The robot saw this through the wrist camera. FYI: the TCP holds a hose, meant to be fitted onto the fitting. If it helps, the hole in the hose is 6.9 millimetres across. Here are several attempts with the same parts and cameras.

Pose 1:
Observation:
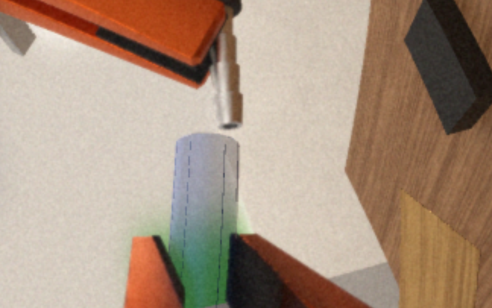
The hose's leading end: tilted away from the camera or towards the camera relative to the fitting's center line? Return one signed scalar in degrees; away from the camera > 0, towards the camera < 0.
4

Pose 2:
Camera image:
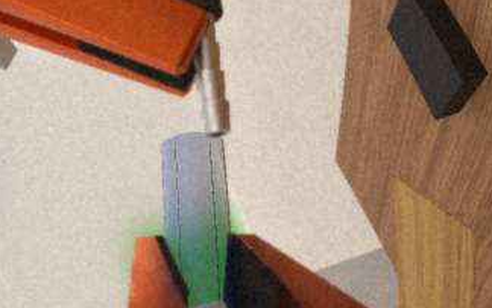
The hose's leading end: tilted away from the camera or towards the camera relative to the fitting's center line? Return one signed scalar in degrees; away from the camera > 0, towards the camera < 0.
7

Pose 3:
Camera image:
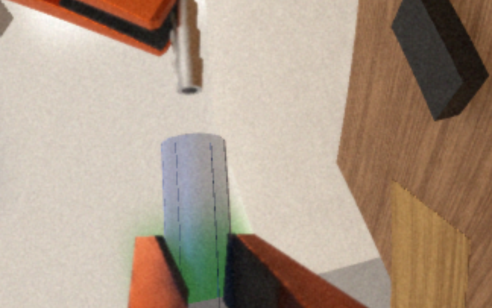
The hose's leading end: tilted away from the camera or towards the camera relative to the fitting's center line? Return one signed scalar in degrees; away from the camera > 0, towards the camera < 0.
0

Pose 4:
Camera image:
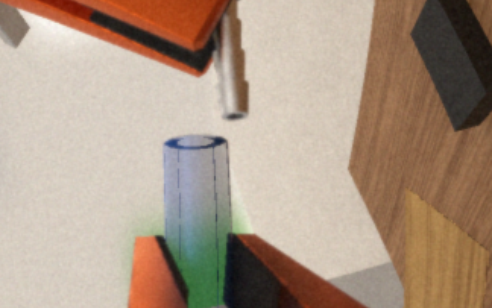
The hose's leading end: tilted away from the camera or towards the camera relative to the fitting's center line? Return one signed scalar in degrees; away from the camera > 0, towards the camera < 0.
-3

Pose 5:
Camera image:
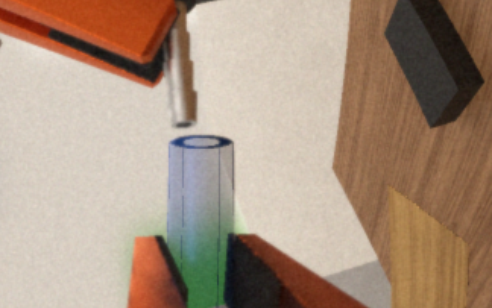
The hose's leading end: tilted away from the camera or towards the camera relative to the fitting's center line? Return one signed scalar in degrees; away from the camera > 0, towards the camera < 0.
-4

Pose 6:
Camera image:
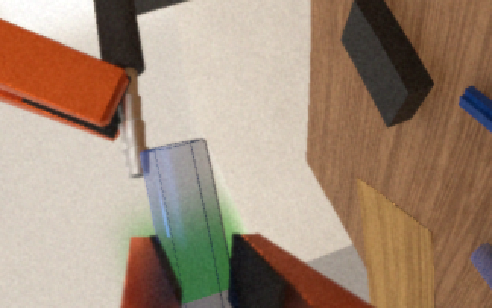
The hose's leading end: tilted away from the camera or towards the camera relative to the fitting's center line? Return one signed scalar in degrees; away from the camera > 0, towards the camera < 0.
-12

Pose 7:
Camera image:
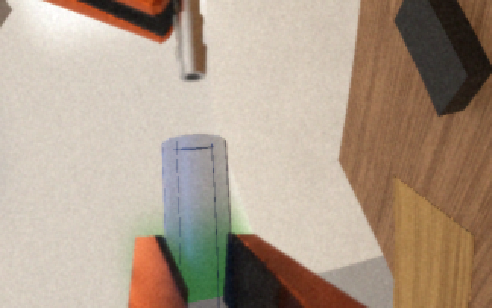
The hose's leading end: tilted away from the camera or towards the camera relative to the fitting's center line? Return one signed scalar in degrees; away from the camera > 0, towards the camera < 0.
-2

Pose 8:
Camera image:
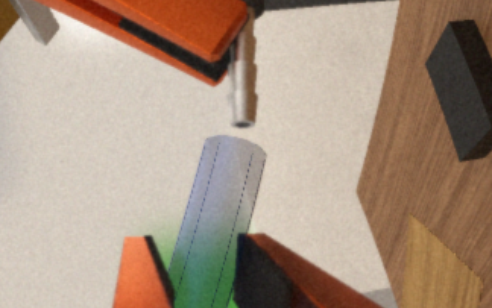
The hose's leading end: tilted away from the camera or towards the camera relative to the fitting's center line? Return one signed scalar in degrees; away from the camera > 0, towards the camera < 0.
4
